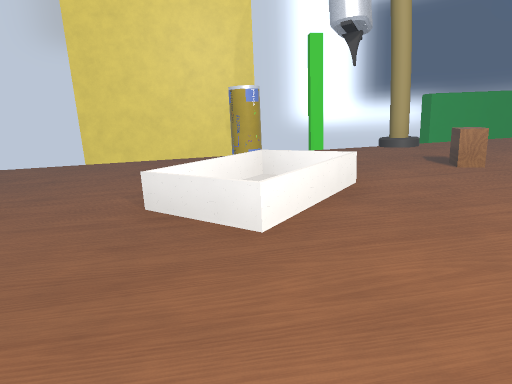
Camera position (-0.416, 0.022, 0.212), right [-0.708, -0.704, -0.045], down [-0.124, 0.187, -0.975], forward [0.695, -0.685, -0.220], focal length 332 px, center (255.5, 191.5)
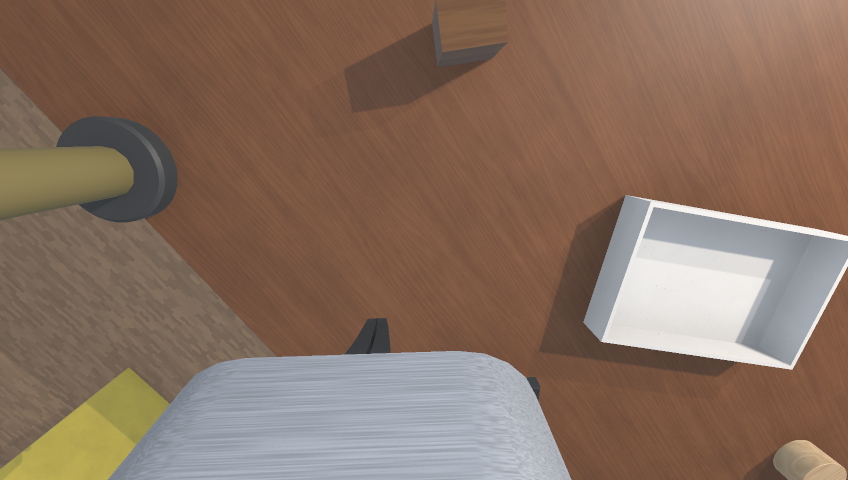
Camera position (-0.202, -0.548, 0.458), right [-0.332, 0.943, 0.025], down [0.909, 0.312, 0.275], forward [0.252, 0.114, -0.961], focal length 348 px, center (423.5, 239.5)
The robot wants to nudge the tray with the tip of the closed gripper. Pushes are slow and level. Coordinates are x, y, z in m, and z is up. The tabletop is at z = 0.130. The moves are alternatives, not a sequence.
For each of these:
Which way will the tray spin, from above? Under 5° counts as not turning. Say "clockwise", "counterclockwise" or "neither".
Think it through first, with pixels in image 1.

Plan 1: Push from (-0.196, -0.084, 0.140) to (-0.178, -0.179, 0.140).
Center of mass: (261, 184)
Path: (149, 224) to (231, 196)
Looking along the push, its line passes 0.001 m left of the center of mass.
That leaves almost no lever to turn it.
Answer: neither

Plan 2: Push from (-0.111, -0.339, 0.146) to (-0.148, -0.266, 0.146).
Center of mass: (261, 184)
Path: (284, 163) to (269, 173)
Looking along the push, its line passes 0.003 m right of the center of mass.
That leaves almost no lever to turn it.
Answer: neither

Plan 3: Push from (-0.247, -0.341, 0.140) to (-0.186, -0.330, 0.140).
Center of mass: (261, 184)
Path: (377, 175) to (326, 172)
Looking along the push, its line passes 0.097 m right of the center of mass.
Pushing on the right turns it counterclockwise.
Answer: counterclockwise

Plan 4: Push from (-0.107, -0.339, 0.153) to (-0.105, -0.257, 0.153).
Center of mass: (261, 184)
Path: (282, 158) to (239, 165)
Looking along the push, its line passes 0.066 m right of the center of mass.
Pushing on the right turns it counterclockwise.
Answer: counterclockwise

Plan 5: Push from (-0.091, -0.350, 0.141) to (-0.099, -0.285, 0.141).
Center of mass: (261, 184)
Path: (279, 165) to (252, 172)
Looking along the push, its line passes 0.063 m right of the center of mass.
Pushing on the right turns it counterclockwise.
Answer: counterclockwise

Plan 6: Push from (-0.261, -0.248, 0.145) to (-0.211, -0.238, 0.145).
Center of mass: (261, 184)
Path: (345, 187) to (296, 183)
The line of the push goes through the center of mass.
That leaves almost no lever to turn it.
Answer: neither
